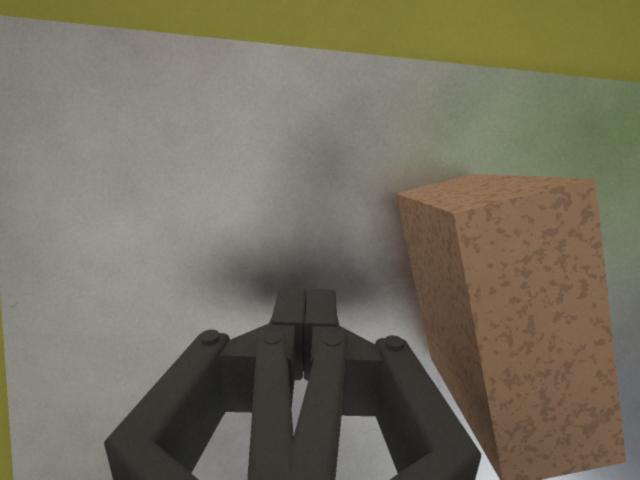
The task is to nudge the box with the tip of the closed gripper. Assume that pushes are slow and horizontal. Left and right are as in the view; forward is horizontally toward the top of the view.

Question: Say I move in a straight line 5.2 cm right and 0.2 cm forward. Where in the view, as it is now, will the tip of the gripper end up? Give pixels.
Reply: (466, 309)

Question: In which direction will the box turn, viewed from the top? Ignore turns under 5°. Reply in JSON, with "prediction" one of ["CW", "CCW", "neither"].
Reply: {"prediction": "CCW"}

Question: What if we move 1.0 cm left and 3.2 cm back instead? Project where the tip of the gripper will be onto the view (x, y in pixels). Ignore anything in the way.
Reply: (277, 405)
